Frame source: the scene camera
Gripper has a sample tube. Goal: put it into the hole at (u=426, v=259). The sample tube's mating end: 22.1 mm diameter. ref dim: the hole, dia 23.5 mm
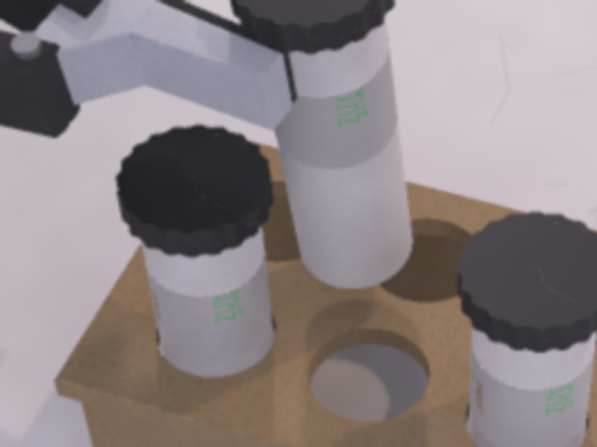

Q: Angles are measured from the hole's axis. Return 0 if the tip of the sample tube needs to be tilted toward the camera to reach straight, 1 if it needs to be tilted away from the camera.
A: 0
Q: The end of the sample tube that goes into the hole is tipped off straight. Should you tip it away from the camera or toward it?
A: toward
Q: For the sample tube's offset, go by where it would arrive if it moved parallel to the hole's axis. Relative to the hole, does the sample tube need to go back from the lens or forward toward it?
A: Back from the lens, 5.7 mm.
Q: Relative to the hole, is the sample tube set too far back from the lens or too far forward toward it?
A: Too far forward toward the lens, 5.7 mm.
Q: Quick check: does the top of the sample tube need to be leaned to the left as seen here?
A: No.
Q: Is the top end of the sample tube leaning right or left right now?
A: Left
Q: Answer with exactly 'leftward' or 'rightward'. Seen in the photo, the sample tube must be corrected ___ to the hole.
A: rightward
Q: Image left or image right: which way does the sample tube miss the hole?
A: Image left
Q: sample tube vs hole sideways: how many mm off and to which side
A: 13.8 mm, left
